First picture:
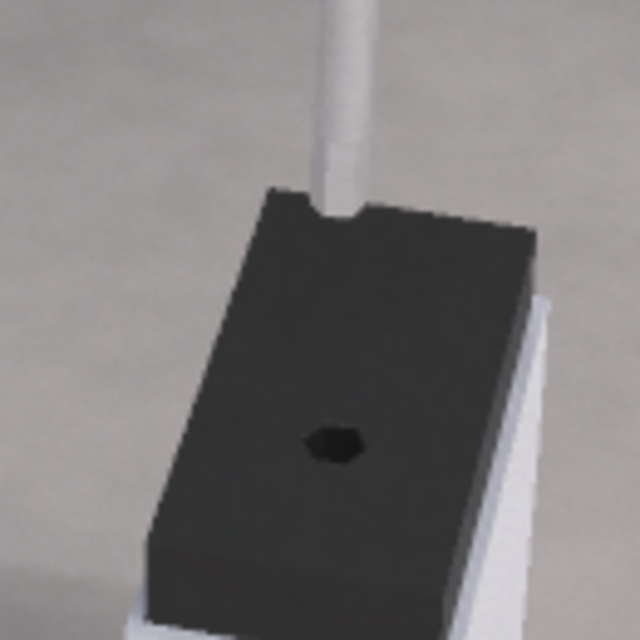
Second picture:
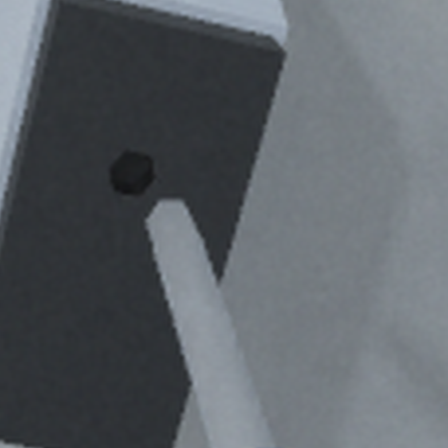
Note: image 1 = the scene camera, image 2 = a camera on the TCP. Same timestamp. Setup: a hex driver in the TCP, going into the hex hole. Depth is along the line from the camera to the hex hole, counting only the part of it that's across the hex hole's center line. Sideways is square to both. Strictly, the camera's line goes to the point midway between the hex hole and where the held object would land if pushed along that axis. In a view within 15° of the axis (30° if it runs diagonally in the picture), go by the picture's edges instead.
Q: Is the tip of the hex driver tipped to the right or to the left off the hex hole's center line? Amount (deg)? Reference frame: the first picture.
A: Left, 1 degree
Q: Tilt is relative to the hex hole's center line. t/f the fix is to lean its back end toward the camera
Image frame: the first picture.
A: true
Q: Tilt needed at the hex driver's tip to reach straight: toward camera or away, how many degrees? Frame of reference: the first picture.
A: Away, 3°
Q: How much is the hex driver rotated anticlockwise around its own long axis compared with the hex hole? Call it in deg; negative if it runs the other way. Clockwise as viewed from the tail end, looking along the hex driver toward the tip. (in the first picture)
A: 12
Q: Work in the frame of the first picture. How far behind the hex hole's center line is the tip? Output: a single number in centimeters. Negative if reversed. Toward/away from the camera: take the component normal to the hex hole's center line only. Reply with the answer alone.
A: -0.4
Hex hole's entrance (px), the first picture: (334, 442)
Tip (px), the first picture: (337, 205)
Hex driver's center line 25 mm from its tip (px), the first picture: (347, 7)
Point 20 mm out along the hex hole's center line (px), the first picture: (339, 301)
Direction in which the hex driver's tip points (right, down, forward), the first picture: [0.01, 0.89, 0.45]
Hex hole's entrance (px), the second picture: (132, 175)
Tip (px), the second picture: (169, 220)
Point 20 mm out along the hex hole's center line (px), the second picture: (148, 213)
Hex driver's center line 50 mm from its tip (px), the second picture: (217, 367)
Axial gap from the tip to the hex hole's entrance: 3.6 cm
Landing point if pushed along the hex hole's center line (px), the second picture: (139, 150)
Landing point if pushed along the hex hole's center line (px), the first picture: (328, 463)
